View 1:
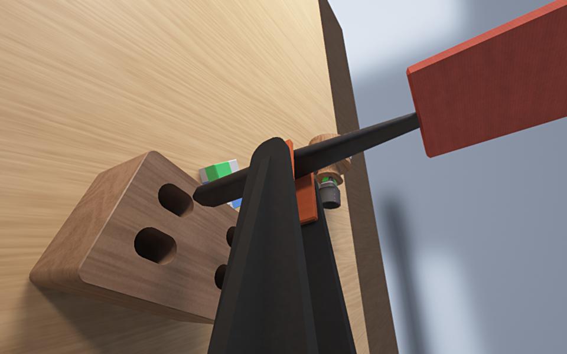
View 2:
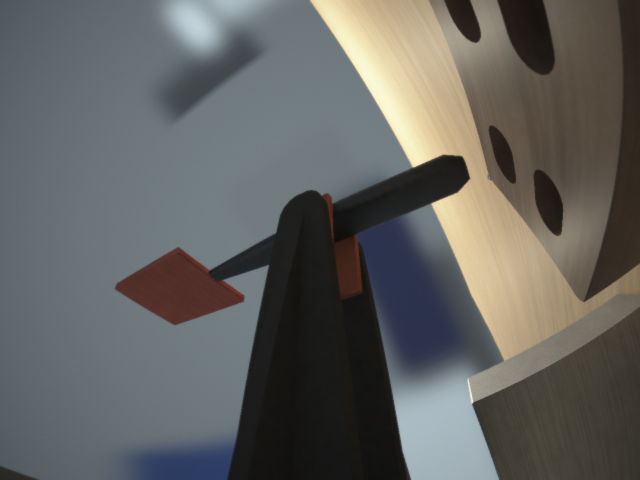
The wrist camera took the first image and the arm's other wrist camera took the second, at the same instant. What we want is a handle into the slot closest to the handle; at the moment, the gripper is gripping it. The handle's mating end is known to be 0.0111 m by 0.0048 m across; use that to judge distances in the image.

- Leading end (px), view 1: (199, 199)
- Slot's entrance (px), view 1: (176, 200)
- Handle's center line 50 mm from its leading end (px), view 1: (320, 155)
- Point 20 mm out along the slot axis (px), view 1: (213, 191)
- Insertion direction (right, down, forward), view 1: [-0.85, 0.21, 0.49]
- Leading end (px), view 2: (466, 167)
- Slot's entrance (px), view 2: (502, 155)
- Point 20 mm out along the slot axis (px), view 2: (433, 192)
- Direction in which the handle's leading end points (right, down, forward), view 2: [0.86, -0.36, -0.36]
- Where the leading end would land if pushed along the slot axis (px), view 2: (501, 148)
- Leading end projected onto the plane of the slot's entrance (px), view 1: (181, 204)

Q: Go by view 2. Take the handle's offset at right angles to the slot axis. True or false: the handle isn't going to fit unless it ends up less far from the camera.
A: False

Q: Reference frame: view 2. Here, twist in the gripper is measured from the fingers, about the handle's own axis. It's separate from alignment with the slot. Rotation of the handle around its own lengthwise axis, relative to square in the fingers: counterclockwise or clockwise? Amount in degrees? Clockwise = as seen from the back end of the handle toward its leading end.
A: 0°

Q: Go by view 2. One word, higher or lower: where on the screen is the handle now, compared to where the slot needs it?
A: higher

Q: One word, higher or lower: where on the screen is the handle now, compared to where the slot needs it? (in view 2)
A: higher

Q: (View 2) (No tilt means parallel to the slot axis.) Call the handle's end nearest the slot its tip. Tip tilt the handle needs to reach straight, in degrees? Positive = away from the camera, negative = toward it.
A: +5°

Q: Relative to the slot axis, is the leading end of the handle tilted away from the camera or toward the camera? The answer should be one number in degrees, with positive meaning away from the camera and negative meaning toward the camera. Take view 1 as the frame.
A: -5

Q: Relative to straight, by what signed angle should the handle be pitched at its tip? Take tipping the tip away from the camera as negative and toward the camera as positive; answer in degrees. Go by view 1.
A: -5°

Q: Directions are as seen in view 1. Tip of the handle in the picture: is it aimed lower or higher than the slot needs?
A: lower
